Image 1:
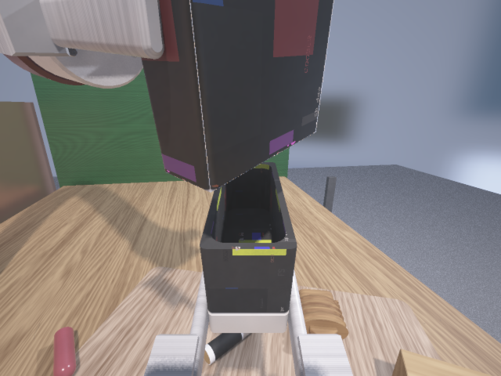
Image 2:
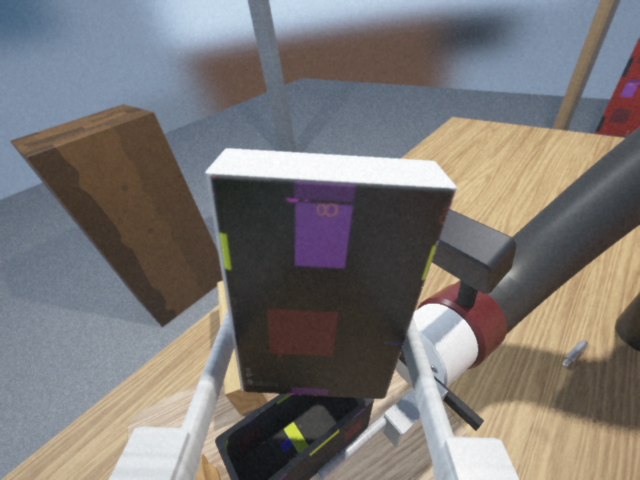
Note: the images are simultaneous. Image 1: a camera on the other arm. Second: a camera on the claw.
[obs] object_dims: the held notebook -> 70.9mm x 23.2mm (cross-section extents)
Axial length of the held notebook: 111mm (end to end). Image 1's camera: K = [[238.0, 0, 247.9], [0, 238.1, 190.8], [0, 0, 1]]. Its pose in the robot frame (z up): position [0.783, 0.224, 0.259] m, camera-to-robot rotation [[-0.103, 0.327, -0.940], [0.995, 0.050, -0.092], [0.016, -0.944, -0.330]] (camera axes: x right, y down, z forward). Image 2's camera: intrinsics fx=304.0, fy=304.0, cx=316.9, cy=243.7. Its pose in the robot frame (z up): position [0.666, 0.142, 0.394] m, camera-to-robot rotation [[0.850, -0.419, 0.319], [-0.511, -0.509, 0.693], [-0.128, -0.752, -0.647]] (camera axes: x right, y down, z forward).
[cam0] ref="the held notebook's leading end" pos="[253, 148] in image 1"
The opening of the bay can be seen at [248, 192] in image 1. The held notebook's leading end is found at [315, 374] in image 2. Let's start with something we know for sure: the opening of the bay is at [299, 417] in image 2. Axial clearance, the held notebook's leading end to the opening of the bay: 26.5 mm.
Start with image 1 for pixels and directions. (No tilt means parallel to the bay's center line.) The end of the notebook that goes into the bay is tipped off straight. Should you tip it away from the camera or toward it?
toward
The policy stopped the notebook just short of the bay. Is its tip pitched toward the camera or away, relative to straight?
Its tip is pitched away from the camera.
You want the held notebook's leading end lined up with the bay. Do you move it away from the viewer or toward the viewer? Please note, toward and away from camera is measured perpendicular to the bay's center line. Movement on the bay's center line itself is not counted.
away
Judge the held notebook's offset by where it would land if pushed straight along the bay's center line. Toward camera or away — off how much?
12.0 mm toward the camera.
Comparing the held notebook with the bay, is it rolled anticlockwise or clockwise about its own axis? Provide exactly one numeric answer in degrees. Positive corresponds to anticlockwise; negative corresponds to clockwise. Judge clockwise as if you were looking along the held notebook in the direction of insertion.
-38
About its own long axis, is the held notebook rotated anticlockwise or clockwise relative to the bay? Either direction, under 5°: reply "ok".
clockwise
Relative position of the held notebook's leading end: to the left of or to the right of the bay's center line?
right
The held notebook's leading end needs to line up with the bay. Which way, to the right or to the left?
left
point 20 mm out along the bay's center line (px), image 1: [248, 154]
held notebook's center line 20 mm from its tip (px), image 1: [253, 96]
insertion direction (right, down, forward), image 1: [0.00, 0.88, 0.47]
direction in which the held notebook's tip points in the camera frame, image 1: [0.01, 0.86, 0.52]
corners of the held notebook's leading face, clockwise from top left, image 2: [251, 353], [379, 360], [386, 398], [242, 391]
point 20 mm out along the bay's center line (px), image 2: [298, 398]
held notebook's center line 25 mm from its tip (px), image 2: [317, 343]
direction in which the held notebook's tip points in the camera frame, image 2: [-0.05, 0.82, 0.57]
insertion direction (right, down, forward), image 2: [-0.01, 0.81, 0.59]
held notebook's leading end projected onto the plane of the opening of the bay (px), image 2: [314, 400]
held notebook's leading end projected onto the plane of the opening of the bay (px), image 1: [253, 204]
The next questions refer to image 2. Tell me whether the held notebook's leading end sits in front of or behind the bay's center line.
behind
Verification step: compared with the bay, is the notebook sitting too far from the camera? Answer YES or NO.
YES
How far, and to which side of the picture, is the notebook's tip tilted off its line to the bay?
3° to the left
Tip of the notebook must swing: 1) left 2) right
2
